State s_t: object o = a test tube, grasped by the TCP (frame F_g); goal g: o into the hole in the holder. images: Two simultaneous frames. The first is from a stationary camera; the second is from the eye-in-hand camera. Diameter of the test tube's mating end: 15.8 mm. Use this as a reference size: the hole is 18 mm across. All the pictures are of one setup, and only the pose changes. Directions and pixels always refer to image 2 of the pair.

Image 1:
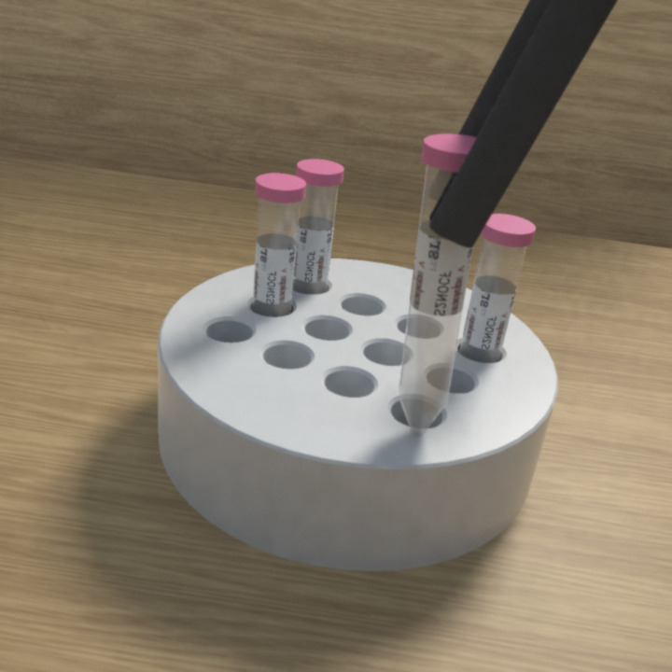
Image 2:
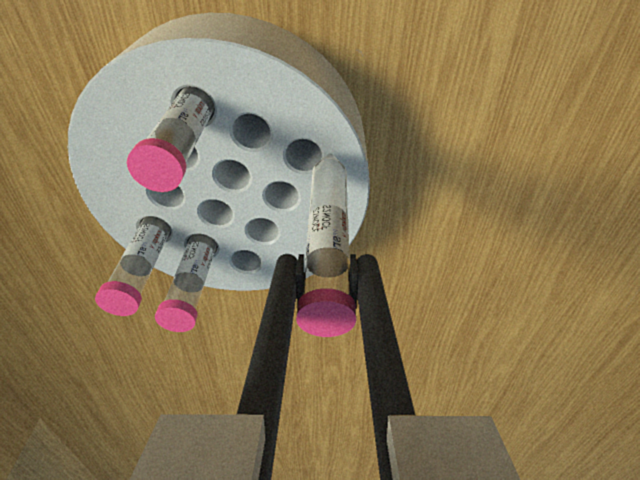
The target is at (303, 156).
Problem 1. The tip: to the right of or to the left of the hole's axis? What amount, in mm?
right, 13 mm
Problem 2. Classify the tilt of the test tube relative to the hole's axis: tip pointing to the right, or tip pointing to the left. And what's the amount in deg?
0°
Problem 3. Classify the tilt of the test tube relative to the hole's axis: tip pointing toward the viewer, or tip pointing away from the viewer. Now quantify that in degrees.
toward, 2°
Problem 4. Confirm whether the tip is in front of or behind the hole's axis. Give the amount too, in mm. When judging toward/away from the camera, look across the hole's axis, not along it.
in front, 1 mm
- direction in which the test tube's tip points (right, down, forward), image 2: [0.01, -0.67, 0.74]
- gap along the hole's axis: 0 mm

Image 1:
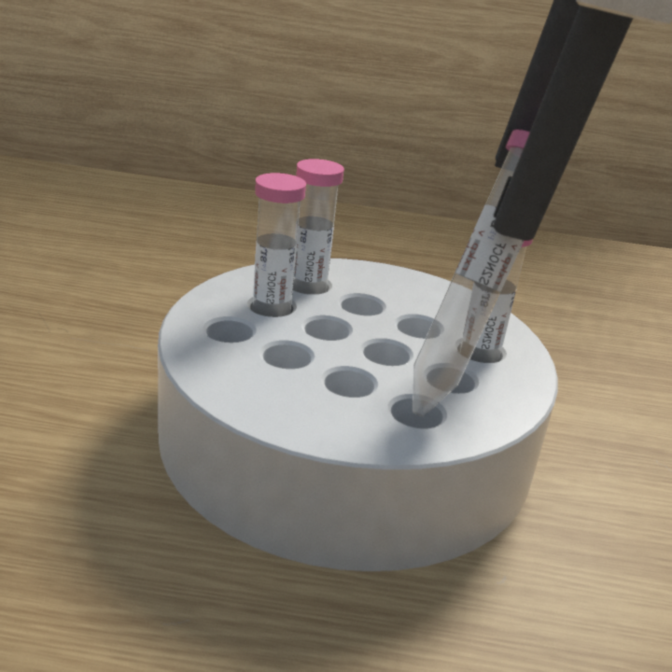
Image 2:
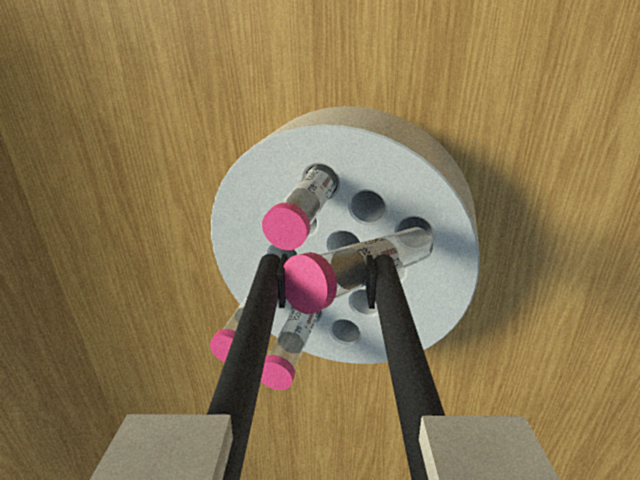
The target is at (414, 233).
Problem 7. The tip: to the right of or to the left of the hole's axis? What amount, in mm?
right, 8 mm
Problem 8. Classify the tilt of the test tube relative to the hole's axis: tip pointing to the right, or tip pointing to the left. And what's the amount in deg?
right, 23°
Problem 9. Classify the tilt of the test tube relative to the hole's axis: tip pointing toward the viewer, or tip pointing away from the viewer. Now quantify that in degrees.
away, 16°
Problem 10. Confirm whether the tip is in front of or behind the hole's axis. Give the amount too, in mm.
0 mm
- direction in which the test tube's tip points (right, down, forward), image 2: [0.61, -0.13, 0.78]
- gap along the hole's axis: 4 mm

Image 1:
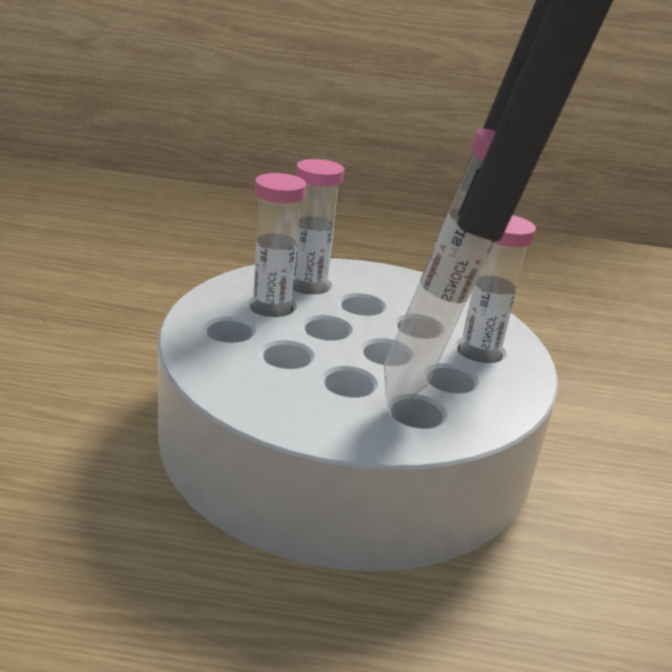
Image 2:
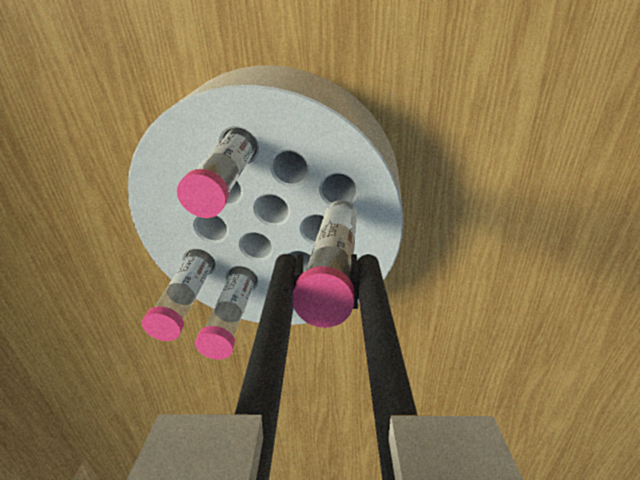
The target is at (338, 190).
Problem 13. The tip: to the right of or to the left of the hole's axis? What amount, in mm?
right, 4 mm
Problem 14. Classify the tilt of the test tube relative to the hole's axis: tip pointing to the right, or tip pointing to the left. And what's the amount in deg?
right, 2°
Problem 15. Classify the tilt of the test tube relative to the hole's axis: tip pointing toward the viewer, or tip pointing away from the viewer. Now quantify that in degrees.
away, 12°
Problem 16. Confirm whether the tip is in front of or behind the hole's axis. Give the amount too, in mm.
behind, 8 mm
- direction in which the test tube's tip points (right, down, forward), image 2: [0.10, -0.36, 0.93]
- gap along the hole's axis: 2 mm

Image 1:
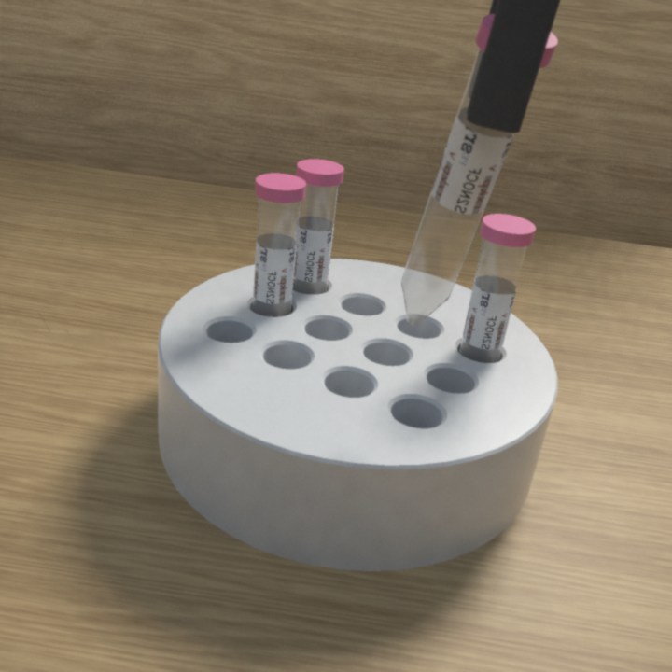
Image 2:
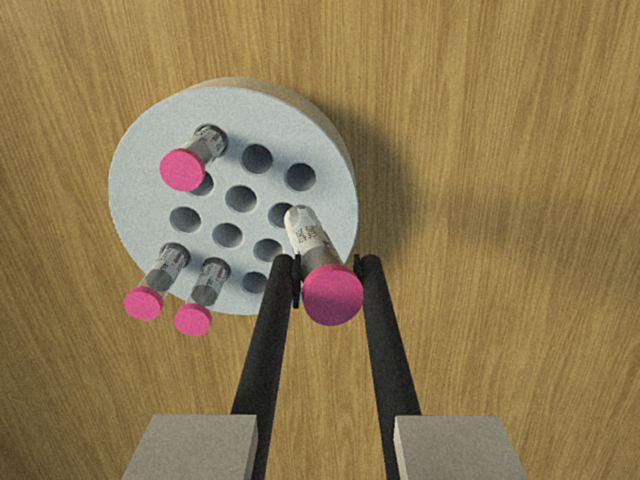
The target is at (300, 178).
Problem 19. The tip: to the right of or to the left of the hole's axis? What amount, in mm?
right, 1 mm
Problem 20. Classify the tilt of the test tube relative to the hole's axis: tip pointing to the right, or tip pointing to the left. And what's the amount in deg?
left, 9°
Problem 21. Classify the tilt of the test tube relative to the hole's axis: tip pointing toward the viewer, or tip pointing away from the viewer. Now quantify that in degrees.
away, 10°
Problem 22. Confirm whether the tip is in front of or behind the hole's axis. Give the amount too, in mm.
behind, 6 mm
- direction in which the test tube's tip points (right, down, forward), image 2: [-0.19, -0.32, 0.93]
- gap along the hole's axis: 34 mm

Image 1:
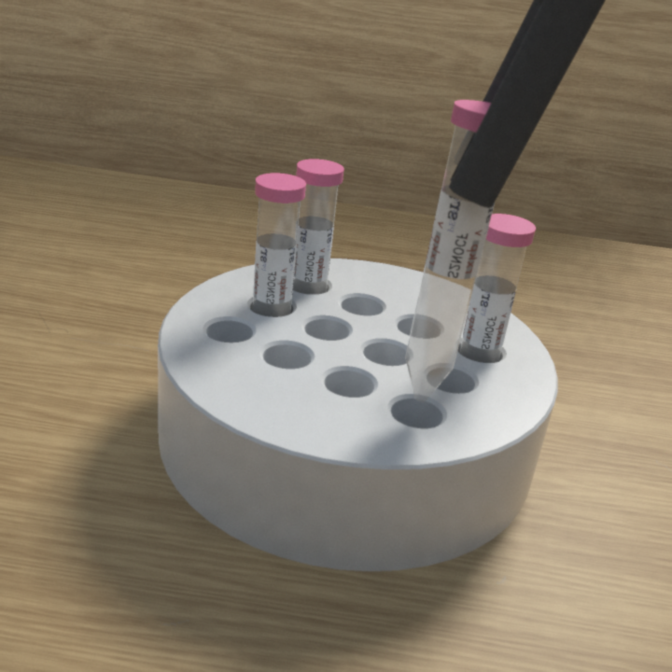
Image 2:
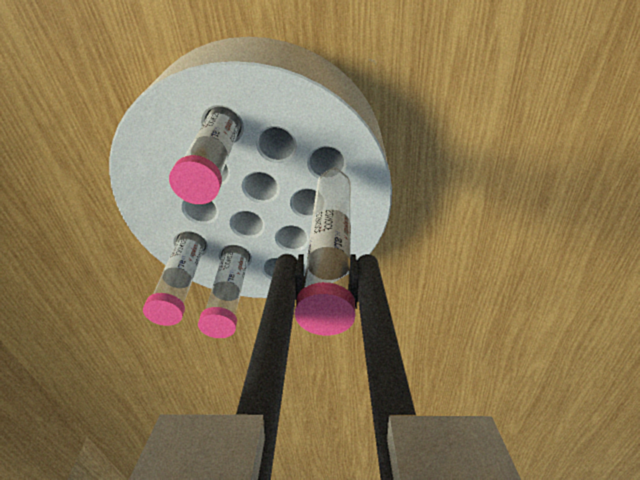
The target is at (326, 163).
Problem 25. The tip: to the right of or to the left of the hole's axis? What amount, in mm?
right, 4 mm
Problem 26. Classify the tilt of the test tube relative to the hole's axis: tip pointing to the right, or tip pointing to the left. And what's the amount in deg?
right, 3°
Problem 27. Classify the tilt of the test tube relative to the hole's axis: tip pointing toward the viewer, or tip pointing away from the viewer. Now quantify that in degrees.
away, 2°
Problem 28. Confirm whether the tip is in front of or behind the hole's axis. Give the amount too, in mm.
0 mm
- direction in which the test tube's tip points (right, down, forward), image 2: [0.05, -0.59, 0.80]
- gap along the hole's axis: 8 mm

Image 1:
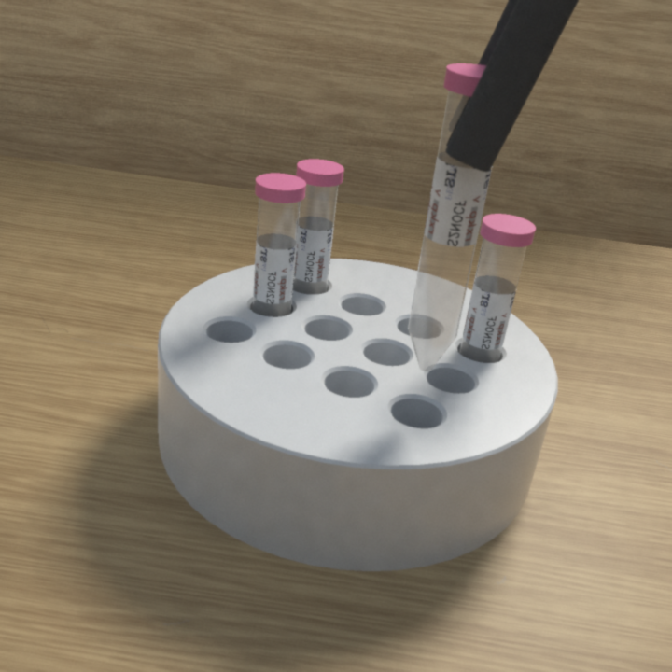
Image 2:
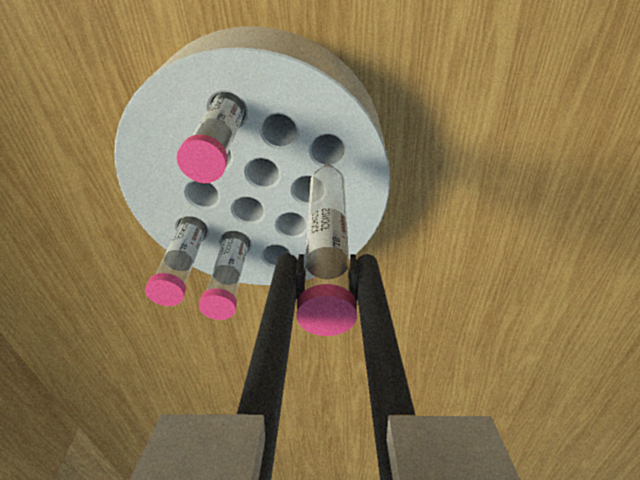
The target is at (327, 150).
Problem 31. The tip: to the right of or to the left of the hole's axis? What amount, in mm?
0 mm
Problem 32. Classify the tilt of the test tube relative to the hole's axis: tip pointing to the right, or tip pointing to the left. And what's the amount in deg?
0°
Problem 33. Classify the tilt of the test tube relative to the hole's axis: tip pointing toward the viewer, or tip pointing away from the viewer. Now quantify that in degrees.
0°
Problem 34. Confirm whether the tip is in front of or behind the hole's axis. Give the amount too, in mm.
0 mm
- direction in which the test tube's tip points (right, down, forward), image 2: [0.00, -0.62, 0.79]
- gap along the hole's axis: 17 mm
